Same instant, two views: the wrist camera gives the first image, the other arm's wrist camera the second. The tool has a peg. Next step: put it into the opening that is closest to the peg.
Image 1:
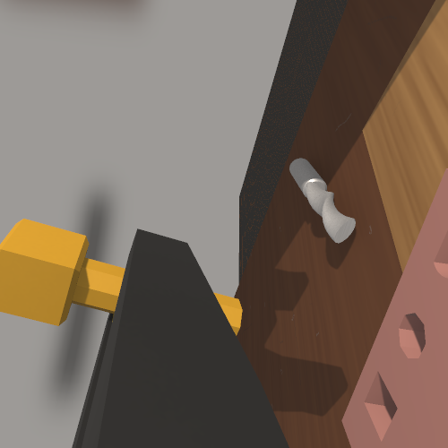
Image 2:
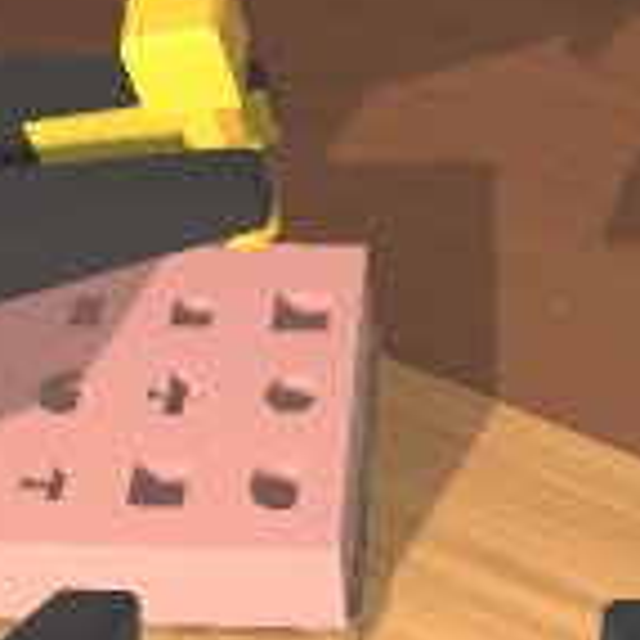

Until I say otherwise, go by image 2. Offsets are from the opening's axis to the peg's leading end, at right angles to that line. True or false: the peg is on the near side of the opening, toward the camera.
False
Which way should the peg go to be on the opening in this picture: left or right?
right
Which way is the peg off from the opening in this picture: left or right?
left
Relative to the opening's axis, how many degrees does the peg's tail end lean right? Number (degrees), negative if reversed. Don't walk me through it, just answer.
-8
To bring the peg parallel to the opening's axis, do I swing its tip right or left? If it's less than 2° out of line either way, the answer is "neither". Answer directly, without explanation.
Left
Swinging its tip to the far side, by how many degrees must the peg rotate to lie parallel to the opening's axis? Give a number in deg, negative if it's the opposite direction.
-11
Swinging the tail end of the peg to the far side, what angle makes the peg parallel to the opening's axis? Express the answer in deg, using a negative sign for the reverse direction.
+11
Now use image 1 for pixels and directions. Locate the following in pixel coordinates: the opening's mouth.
(411, 335)
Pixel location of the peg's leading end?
(232, 320)
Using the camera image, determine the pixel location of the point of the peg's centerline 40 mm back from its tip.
(28, 267)
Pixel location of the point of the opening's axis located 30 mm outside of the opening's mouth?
(256, 312)
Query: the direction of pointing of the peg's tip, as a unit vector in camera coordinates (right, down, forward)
[0.95, 0.28, 0.12]
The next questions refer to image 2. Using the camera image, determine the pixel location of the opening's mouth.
(291, 393)
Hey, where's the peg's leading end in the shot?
(252, 226)
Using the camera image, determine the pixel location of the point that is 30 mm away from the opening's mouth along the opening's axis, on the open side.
(275, 254)
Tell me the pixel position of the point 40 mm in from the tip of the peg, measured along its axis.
(181, 31)
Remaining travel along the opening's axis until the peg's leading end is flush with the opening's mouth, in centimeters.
3.48 cm
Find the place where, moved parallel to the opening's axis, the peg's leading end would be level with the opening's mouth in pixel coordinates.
(272, 390)
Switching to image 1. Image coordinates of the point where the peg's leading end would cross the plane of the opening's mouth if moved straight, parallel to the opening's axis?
(418, 349)
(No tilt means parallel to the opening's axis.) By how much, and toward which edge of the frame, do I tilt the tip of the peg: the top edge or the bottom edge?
6° toward the top edge
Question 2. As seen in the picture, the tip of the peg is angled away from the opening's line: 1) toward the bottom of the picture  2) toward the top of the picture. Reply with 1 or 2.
1
